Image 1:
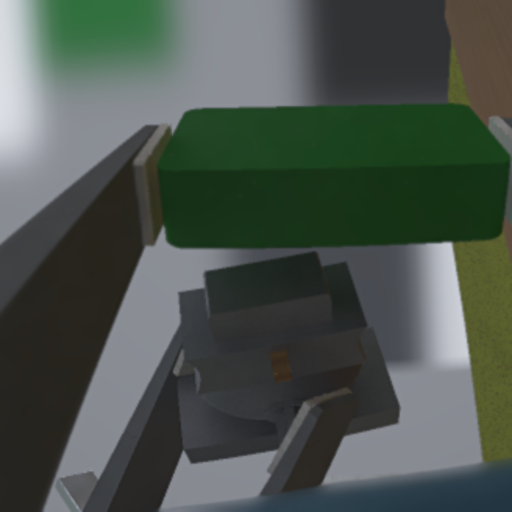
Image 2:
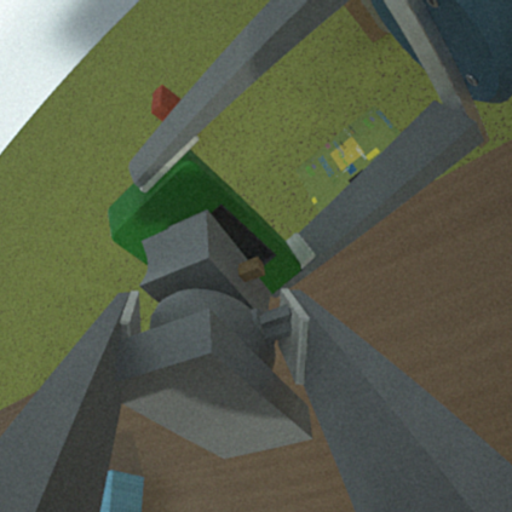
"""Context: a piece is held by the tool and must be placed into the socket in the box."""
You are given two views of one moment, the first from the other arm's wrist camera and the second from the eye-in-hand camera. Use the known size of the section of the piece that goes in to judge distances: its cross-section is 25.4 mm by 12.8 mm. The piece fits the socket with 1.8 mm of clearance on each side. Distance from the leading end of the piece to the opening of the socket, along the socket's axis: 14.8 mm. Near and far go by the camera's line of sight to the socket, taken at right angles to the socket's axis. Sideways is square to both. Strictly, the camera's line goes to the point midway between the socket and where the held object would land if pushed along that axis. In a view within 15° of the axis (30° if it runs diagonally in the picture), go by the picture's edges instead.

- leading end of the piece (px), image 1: [264, 282]
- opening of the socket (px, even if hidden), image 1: [346, 216]
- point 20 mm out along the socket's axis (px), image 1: [345, 299]
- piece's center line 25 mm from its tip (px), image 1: [275, 347]
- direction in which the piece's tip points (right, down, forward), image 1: [-0.06, -0.81, -0.59]
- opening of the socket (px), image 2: [230, 248]
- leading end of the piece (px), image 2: [210, 243]
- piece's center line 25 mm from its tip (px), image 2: [214, 315]
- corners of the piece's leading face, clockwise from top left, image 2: [169, 226], [207, 209], [247, 259], [212, 273]
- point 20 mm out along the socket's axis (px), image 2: [248, 284]
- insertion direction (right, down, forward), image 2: [-0.19, -0.64, 0.75]
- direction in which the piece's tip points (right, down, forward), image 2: [-0.01, -0.81, 0.58]
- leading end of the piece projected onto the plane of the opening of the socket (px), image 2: [198, 218]
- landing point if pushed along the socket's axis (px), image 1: [261, 219]

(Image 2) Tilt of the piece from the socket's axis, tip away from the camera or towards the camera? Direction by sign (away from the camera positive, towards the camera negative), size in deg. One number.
-9

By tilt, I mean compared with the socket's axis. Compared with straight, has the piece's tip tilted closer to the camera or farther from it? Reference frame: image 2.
Closer to the camera.

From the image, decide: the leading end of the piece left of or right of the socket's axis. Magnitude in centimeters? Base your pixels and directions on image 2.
0.5 cm left

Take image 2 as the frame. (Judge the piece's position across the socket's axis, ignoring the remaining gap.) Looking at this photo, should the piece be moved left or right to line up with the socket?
It should be moved right.

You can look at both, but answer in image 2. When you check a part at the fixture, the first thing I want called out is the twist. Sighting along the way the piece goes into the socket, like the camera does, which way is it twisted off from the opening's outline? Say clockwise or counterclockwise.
clockwise

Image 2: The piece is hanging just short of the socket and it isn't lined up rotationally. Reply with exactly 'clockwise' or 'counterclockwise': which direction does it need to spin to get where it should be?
counterclockwise

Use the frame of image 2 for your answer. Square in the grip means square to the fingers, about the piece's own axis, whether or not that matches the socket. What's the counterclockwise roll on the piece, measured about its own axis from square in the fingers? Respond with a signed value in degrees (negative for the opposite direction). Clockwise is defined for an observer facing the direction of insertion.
31

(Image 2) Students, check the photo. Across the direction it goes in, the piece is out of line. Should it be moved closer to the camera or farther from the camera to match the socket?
Farther

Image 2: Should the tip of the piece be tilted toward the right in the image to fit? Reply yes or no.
no
